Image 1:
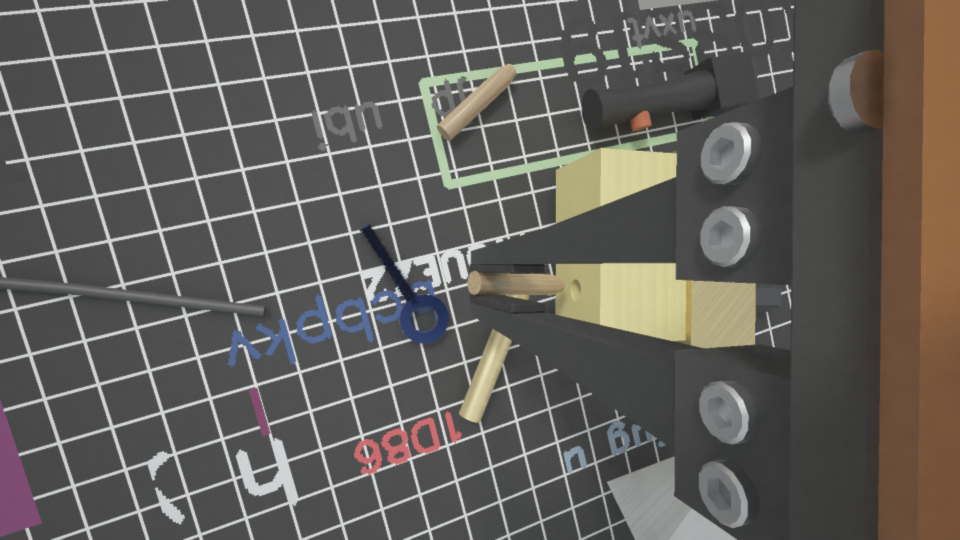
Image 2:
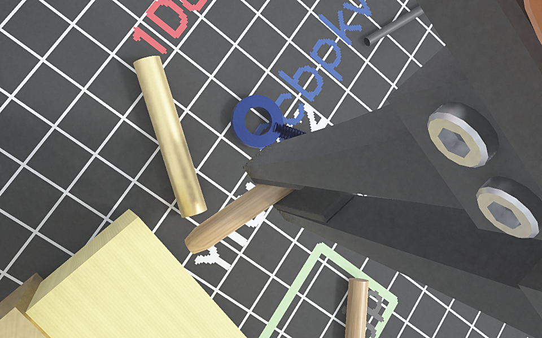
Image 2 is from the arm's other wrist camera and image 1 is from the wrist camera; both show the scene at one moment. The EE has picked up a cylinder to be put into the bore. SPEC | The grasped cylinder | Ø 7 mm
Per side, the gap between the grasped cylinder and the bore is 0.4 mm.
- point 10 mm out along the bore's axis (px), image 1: x=548, y=291
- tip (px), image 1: x=559, y=285
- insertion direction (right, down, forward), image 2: [-0.72, 0.64, -0.27]
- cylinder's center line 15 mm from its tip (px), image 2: x=233, y=216
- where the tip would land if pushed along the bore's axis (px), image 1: x=573, y=284
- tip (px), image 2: x=189, y=246
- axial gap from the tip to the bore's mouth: 5.3 mm
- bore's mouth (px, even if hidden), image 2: x=171, y=255
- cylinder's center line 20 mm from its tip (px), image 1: x=516, y=284
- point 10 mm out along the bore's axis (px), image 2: x=199, y=230
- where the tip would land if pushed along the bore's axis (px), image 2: x=175, y=259
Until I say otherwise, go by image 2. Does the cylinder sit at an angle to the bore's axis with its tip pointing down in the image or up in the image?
up
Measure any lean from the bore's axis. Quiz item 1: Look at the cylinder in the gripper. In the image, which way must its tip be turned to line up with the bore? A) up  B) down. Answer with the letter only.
B
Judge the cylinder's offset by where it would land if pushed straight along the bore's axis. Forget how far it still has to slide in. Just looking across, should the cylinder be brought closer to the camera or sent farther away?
closer
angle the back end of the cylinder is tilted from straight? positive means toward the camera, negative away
+21°
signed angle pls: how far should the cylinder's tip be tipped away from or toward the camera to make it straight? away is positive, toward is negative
-21°
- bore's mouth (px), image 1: x=575, y=290
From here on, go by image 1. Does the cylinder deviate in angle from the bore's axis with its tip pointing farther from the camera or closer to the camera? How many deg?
22 degrees farther
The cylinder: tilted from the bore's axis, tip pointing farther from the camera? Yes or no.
yes
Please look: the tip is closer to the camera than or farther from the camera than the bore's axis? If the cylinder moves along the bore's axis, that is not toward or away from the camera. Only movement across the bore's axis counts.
farther
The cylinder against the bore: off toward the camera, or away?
away
